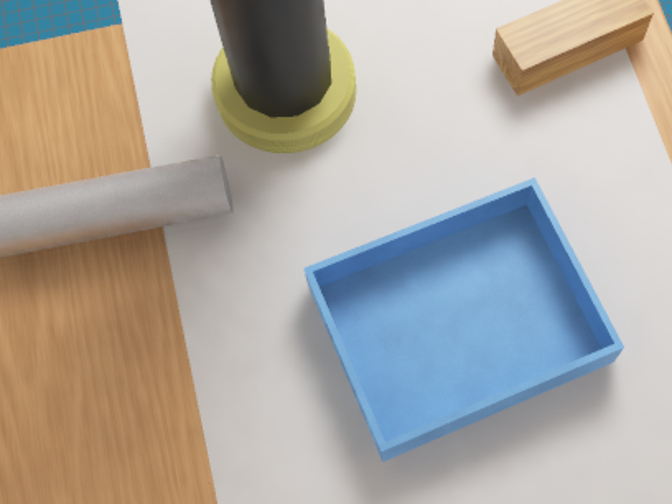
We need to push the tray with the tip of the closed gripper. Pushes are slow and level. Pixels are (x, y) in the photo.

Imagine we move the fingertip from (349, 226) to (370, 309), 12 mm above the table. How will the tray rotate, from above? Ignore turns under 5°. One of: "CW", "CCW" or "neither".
CCW
